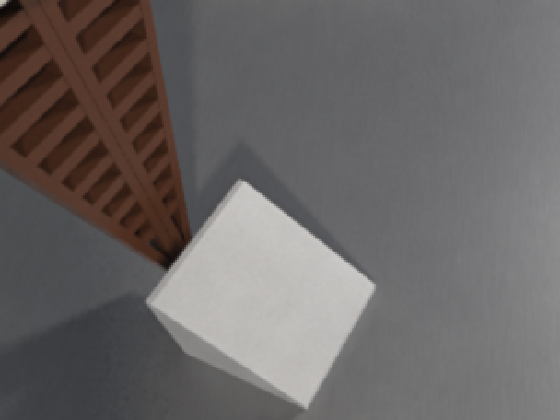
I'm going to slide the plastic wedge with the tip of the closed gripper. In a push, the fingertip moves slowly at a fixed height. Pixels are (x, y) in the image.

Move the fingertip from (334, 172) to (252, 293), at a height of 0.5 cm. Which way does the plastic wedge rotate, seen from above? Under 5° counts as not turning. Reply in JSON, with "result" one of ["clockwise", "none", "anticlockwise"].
{"result": "anticlockwise"}
